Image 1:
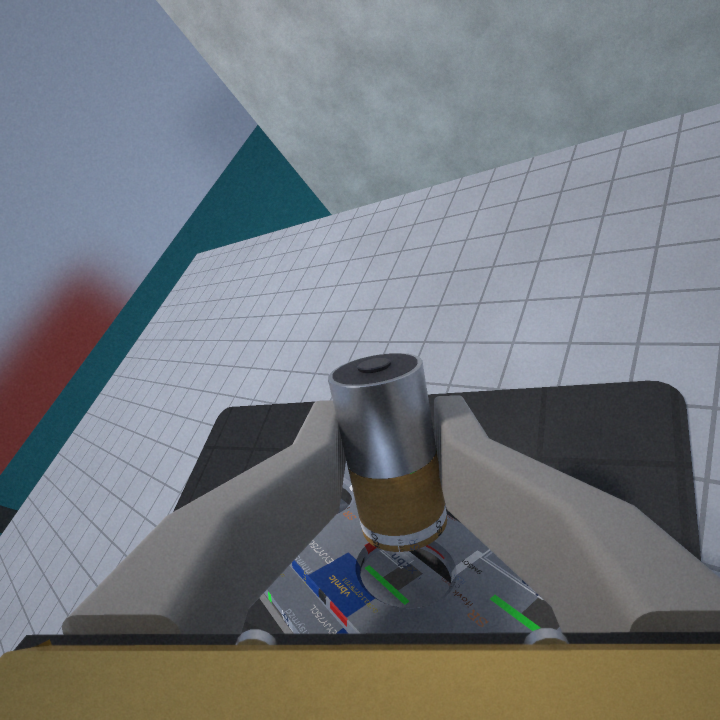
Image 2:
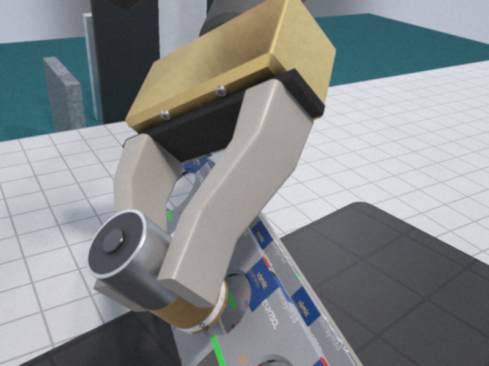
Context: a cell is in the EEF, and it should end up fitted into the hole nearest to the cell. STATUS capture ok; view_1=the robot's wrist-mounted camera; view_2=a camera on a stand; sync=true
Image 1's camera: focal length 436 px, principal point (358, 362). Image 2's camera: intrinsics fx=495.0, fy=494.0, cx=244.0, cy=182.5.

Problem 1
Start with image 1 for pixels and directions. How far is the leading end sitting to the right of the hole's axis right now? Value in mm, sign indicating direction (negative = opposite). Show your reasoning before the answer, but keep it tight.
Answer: Leading end at (404, 522), hole at (405, 566)
Gap along the axis ≈ 11.8 mm
Pushed straight in, it lands at (403, 554)
Its miss has a component of 1.9 px to the left
Scale that way ≈ 3.3 px/mm
Offset = 1.9 / 3.3 = 0.6 mm
Final answer: -0.6

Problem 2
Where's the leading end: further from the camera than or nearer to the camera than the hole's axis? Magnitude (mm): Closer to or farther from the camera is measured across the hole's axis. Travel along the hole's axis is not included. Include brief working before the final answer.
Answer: Image 1: leading end at (404, 522), hole at (405, 566)
Image 2: leading end at (201, 302), hole at (223, 301)
Let g be the gap along the axis, d the offset away from image 1's camera, and s the offset to the right in image 1
s ≈ -0.6 mm
In image 1 it looks 12.2 mm out along the axis: 0.74 g + 0.67 d = 12.2
In image 2 it looks 4.7 mm across the axis (down is positive): 0.94 d + 0.35 s = 4.7
Solving: g = 11.8 mm, d = 5.2 mm
Final answer: Further, 5.2 mm
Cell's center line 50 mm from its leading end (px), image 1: (374, 367)
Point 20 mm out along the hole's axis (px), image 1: (406, 509)
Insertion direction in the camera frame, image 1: [0.02, 0.95, 0.30]
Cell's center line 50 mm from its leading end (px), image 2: (114, 241)
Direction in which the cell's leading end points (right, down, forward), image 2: [0.51, 0.56, 0.65]
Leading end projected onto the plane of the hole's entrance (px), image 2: (220, 313)
